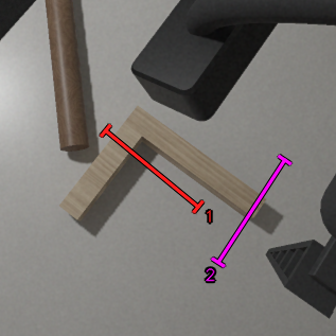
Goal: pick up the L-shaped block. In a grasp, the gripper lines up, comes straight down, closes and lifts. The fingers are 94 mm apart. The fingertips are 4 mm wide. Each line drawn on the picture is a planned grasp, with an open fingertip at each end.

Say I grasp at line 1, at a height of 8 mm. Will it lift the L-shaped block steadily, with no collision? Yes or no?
Yes
